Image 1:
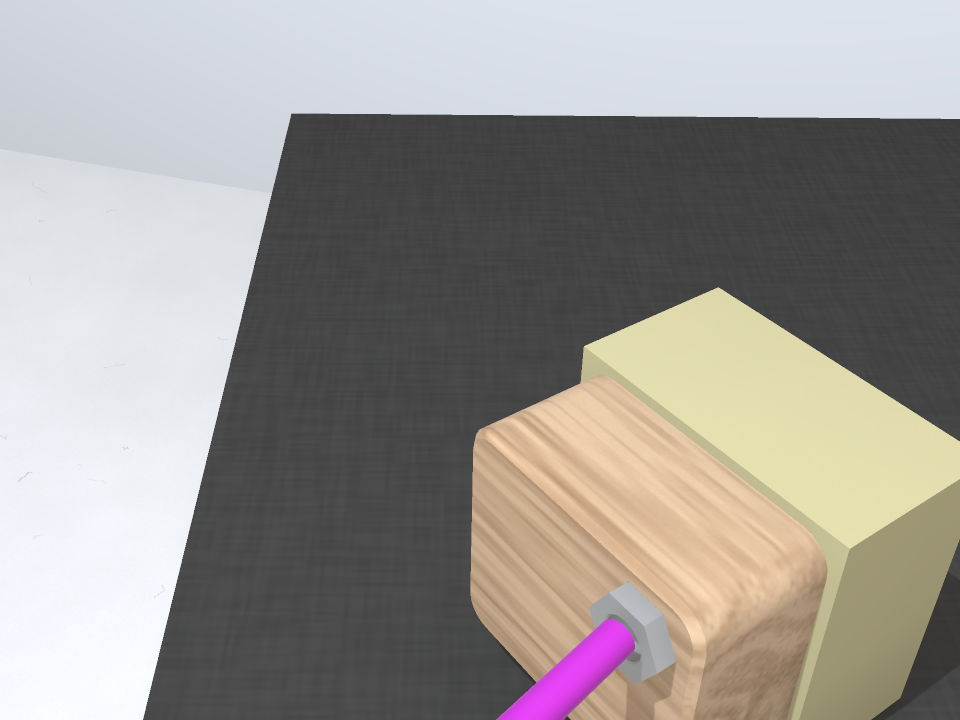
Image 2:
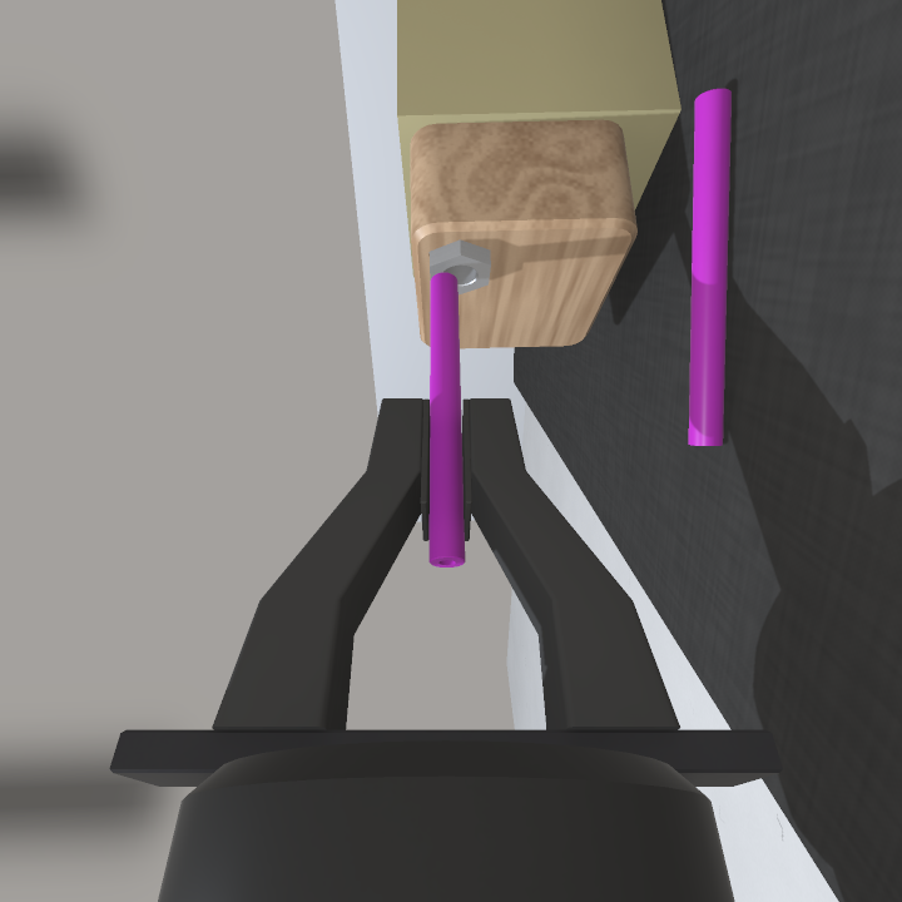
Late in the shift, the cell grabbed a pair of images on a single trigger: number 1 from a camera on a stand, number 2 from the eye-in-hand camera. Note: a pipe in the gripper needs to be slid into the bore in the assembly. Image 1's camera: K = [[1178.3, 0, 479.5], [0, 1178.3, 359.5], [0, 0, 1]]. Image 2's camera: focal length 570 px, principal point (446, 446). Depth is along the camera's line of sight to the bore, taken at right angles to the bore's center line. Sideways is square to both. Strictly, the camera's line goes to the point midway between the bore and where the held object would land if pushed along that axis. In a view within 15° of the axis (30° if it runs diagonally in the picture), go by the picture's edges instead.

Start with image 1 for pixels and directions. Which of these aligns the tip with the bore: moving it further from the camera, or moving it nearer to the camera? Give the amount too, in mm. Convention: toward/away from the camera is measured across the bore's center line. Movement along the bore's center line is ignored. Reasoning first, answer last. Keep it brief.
Image 1: tip at (618, 636), bore at (622, 639)
Image 2: tip at (444, 282), bore at (459, 276)
Let g be the gap along the axis, d the offset away from image 1's camera, and s the offset downward in image 1
s ≈ -0.7 mm
In image 1 it looks 0.4 mm out along the axis: 0.88 g + 0.48 d = 0.4
In image 2 it looks -4.6 mm across the axis (right is positive): 0.85 d + 0.53 s = -4.6
Solving: g = 3.2 mm, d = -5.0 mm
Answer: 5.0 mm further

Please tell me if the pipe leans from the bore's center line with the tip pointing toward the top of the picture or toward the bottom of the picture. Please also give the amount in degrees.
10° up

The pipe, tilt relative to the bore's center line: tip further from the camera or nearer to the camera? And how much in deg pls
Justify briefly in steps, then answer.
If it were straight, the pipe would be seen about 62° from end-on
It's seen about 55° from end-on
Its tail end leans 62 - 55 = 7° nearer to the camera, so its tip points further from the camera
Answer: 7° further
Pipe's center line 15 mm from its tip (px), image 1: (568, 683)
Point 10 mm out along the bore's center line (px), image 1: (582, 663)
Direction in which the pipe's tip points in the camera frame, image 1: [0.67, -0.42, 0.61]
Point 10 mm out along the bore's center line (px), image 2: (461, 306)
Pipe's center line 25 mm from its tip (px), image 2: (444, 352)
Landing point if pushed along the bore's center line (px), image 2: (443, 272)
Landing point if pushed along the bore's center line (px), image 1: (630, 629)

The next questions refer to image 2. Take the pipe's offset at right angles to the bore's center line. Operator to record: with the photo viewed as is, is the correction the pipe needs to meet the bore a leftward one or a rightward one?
Rightward

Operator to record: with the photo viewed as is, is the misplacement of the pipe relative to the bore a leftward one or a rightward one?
Leftward
